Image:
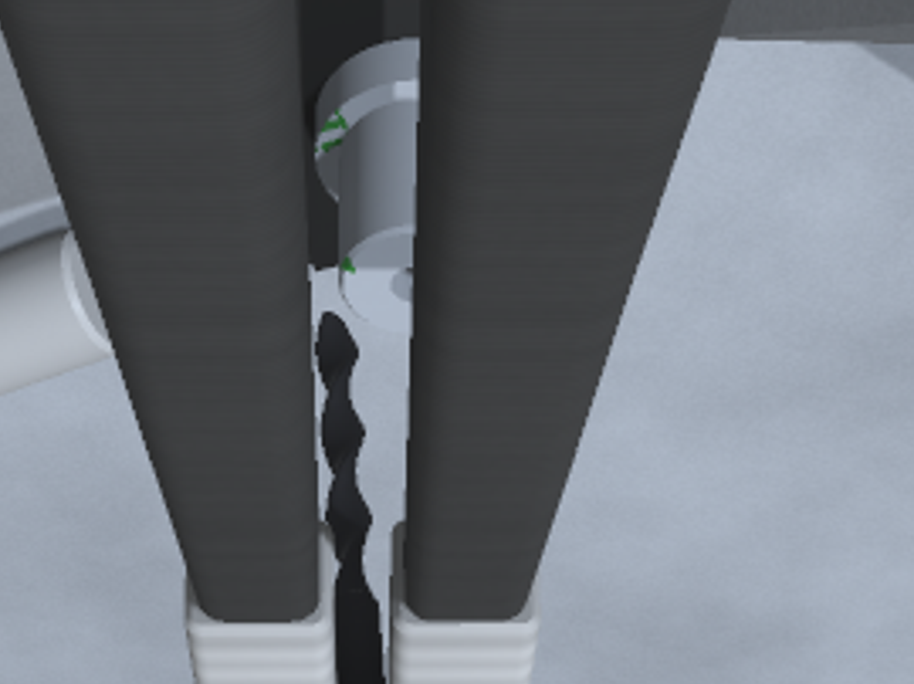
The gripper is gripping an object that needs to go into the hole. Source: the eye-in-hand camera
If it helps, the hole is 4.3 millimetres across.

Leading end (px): x=335, y=325
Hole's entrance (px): x=417, y=284
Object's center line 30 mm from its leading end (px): x=356, y=625
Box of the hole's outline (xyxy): [390, 266, 444, 302]
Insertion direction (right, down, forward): [0.01, -0.88, 0.47]

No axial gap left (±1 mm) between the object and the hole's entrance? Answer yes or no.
No
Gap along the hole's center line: 5 mm
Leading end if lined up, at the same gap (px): x=418, y=331
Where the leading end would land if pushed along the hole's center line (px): x=336, y=278

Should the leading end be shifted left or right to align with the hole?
Right

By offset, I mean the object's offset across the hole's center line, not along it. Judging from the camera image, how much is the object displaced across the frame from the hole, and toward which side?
7 mm toward the left

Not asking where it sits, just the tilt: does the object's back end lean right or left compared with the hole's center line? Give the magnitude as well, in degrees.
Right, 3°

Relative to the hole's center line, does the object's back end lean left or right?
Right

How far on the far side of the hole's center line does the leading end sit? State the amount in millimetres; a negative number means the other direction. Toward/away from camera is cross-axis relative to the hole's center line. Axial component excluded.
-1

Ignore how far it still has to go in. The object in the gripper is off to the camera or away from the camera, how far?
To the camera, 1 mm.

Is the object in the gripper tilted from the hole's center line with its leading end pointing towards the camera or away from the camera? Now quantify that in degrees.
Away, 6°

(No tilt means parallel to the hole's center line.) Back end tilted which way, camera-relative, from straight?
Toward the camera.
